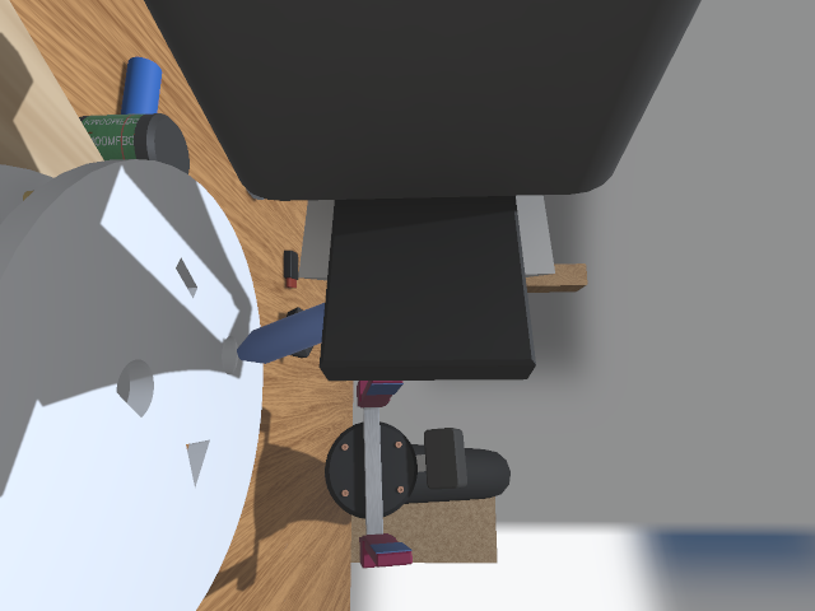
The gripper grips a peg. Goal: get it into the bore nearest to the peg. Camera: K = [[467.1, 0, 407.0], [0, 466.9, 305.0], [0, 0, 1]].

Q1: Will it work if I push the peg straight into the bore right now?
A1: No. Swing the peg's back end 19° toward the bottom of the picture and 6° to the far side, pivoting on its tip. Move the peg 1 mm to the far side. Then slide it straight in.
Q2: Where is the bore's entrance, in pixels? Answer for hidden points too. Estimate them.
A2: (230, 355)
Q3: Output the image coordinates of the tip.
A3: (240, 354)
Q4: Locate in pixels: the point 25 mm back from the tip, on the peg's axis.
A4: (313, 326)
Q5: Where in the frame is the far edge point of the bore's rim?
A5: (237, 355)
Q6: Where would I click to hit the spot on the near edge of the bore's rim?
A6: (222, 355)
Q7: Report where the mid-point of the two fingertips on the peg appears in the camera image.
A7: (425, 290)
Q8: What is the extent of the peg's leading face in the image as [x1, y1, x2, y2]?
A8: [236, 347, 244, 360]
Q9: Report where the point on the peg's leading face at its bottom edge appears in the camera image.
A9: (242, 360)
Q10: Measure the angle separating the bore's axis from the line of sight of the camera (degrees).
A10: 67°
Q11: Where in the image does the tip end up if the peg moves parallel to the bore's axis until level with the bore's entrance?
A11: (229, 354)
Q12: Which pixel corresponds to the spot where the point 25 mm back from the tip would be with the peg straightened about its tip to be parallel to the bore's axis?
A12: (319, 353)
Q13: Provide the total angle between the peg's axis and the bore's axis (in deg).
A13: 20°
